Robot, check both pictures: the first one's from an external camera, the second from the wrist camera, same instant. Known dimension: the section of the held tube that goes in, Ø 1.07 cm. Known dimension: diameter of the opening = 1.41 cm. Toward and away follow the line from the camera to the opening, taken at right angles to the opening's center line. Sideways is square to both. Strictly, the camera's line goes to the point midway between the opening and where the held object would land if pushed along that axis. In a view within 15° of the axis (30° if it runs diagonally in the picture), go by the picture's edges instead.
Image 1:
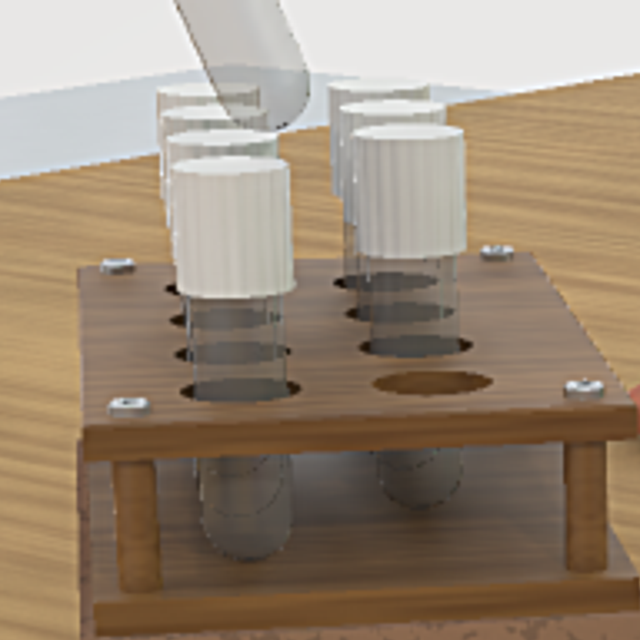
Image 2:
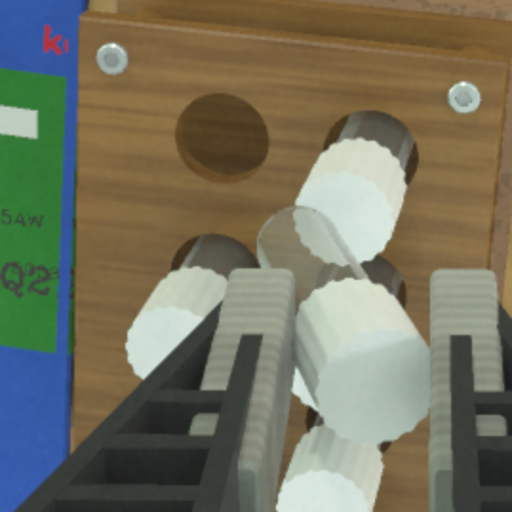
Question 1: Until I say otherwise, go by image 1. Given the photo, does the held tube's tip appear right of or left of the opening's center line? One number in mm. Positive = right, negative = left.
-16.0
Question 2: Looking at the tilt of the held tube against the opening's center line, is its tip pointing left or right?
right
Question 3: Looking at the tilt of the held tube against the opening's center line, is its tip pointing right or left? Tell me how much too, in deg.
22° right
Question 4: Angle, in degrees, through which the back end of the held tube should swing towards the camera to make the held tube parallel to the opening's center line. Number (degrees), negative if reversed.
-4
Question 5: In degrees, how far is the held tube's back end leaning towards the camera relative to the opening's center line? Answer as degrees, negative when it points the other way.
+4
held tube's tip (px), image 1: x=282, y=126
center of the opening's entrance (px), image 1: x=432, y=382
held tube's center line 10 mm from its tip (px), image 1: x=245, y=44
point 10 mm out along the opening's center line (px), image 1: x=429, y=297
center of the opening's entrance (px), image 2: x=221, y=139
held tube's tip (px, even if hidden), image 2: x=290, y=233
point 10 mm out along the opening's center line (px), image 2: x=206, y=161
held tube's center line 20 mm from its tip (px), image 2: x=323, y=291
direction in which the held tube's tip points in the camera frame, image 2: [-0.28, -0.30, 0.91]
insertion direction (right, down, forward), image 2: [0.10, -0.32, 0.94]
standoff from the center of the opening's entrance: 29.8 mm
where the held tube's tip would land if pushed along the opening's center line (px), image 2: x=328, y=158
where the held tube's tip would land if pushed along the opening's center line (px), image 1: x=294, y=386
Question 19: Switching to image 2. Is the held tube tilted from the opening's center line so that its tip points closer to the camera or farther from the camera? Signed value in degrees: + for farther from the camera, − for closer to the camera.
+12
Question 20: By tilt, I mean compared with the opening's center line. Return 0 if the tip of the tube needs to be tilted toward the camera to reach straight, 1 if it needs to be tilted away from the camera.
0
